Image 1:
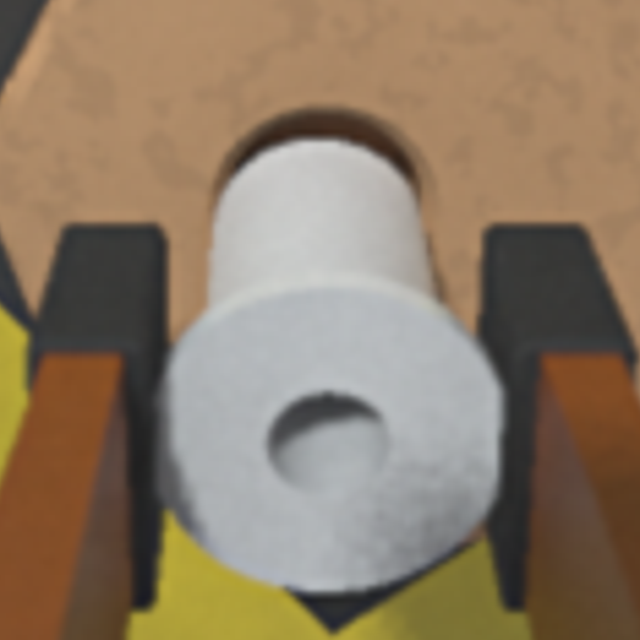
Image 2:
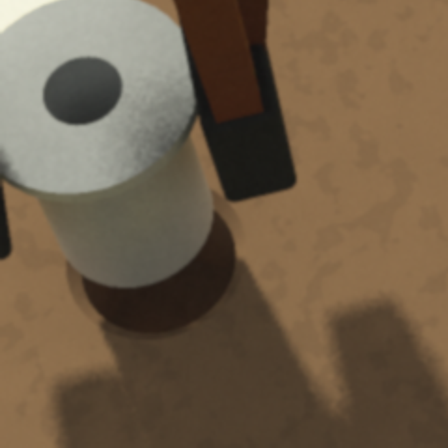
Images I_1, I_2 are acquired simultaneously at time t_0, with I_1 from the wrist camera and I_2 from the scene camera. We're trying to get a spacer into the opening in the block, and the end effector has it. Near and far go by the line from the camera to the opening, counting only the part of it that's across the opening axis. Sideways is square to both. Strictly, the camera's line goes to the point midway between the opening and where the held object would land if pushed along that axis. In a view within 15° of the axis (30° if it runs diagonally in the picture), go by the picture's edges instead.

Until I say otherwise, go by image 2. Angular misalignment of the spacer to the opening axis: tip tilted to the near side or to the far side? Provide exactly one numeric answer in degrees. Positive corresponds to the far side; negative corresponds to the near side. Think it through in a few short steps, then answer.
Tip at [135, 216]
20 mm back along its center line: [99, 131]
If it were straight, that would be at [99, 131]
The difference has a component of 0.0 px to the near side
At about 7.78 px/mm, that's 0.0 / 7.78 = 0.0 mm
Its rear end leans asin(0.0 / 20) = 0° that way
Answer: 0
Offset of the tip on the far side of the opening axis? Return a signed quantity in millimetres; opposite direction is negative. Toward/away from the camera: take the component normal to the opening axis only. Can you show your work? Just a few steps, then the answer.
Image 2: tip at [135, 216], opening at [156, 256]
Image 1: tip at [317, 234], opening at [324, 210]
Let g be the gap along the axis, d the offset away from image 2's camera, and s the offset to the right in image 2
s ≈ -0.5 mm
In image 2 it looks 5.3 mm out along the axis: 0.48 g + 0.88 d = 5.3
In image 1 it looks 2.1 mm out along the axis: 0.47 g - 0.87 d - 0.1 s = 2.1
Solving: g = 7.7 mm, d = 1.8 mm
Answer: 1.8
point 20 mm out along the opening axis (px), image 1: [331, 330]
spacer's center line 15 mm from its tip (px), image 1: [322, 330]
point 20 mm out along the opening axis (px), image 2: [123, 176]
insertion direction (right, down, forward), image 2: [0.03, 0.54, 0.84]
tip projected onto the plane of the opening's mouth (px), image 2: [147, 246]
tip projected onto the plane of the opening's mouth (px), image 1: [315, 193]
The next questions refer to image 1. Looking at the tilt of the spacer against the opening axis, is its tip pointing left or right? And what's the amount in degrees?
0 degrees
